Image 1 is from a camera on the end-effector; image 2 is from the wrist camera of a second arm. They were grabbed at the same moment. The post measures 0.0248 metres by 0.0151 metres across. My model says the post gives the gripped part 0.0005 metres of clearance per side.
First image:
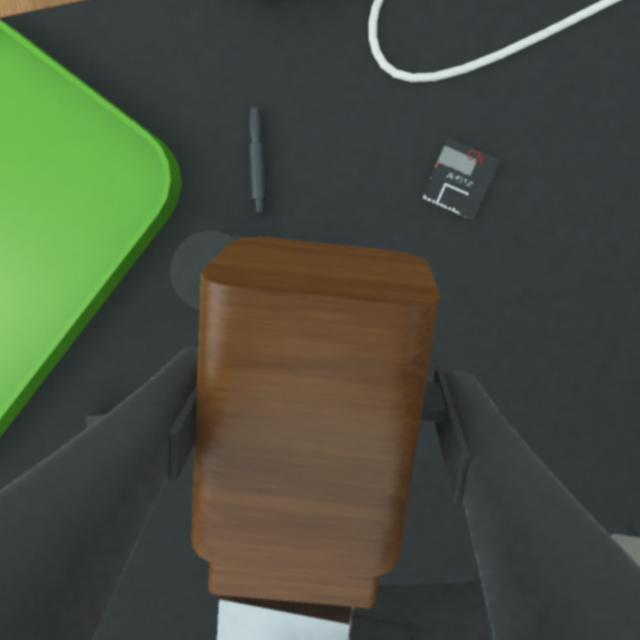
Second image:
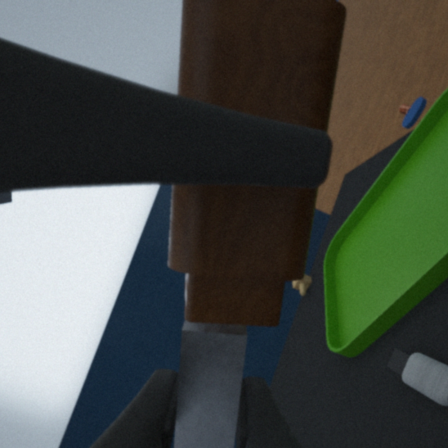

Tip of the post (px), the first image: (293, 577)
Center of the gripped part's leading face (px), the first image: (298, 554)
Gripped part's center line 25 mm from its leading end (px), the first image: (308, 447)
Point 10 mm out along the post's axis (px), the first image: (297, 536)
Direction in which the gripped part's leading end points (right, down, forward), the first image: [-0.11, 0.96, 0.24]
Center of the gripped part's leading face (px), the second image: (226, 302)
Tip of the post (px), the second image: (216, 314)
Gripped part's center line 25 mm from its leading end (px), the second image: (236, 203)
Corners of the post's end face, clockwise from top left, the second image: (192, 297), (243, 301), (247, 335), (182, 329)
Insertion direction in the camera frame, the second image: [-0.11, 0.95, 0.29]
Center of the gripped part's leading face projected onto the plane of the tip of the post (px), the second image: (225, 315)
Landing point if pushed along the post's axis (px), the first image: (297, 568)
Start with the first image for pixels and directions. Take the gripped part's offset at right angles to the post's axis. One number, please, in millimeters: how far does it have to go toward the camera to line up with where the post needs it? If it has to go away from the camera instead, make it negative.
+2.2 mm
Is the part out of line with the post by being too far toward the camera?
No
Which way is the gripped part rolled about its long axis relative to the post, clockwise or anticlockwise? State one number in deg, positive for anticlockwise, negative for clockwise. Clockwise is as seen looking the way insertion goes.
6
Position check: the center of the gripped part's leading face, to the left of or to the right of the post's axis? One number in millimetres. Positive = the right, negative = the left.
0.5
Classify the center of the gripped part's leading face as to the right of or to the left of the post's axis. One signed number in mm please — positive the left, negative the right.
-0.5
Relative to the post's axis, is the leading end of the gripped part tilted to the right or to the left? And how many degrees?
0°
